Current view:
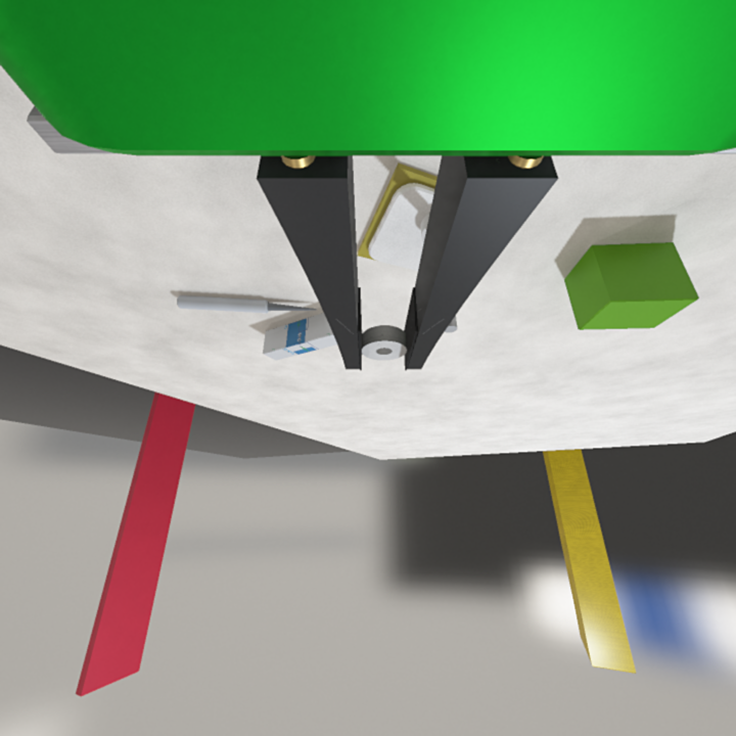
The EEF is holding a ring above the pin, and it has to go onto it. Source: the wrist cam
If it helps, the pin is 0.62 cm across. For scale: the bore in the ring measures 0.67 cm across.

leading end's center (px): (383,335)
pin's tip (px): (450,329)
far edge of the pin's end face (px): (449,332)
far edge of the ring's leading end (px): (386,345)
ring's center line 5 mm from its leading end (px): (383,346)
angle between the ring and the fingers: 90°
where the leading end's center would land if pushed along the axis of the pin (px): (383,322)
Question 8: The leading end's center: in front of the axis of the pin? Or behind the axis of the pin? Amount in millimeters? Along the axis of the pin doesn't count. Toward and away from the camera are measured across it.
in front, 10.7 mm
